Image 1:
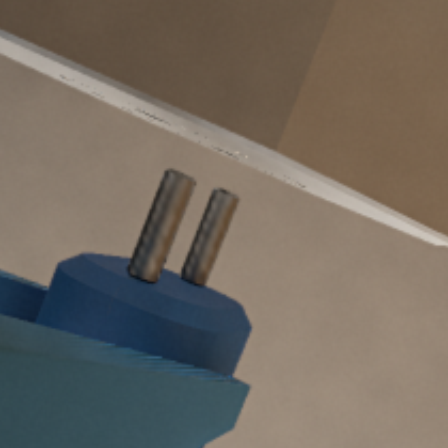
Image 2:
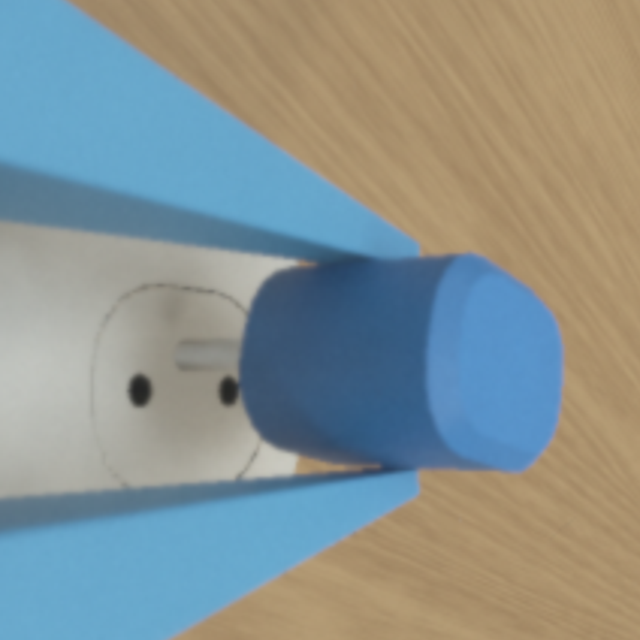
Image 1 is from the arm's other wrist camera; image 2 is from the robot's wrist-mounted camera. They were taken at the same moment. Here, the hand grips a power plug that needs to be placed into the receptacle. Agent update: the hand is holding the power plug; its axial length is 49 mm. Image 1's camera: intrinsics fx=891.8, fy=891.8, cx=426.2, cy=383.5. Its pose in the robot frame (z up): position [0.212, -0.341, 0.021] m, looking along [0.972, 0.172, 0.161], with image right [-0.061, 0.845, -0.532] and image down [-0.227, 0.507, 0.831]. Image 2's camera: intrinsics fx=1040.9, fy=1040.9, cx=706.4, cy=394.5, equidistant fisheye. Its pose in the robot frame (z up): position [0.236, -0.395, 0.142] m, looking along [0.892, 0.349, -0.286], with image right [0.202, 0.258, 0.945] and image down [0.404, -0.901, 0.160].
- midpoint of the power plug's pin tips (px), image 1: (206, 182)
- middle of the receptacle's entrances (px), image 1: (192, 135)
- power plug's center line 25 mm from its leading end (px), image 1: (144, 340)
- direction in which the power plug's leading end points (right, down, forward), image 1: [0.40, -0.91, -0.12]
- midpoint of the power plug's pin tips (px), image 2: (225, 371)
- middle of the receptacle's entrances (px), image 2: (186, 390)
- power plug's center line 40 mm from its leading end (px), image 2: (454, 367)
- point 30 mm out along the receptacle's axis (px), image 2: (343, 390)
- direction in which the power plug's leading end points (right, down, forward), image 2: [-0.96, 0.00, 0.29]
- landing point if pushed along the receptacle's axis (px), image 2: (201, 371)
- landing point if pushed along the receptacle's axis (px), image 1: (220, 148)
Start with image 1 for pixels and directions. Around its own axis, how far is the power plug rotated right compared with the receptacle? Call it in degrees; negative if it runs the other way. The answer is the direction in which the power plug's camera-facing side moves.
12
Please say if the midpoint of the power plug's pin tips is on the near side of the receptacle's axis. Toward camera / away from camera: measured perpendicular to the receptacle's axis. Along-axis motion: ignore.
no
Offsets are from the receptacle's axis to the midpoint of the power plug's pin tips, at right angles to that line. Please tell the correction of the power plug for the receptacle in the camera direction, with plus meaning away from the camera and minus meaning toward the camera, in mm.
-1.1 mm
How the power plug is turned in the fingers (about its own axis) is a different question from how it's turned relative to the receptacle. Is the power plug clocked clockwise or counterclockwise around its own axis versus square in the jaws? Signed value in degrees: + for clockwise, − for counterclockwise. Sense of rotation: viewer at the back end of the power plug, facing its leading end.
12
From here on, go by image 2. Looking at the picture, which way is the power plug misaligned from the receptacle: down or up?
Up
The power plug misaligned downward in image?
No
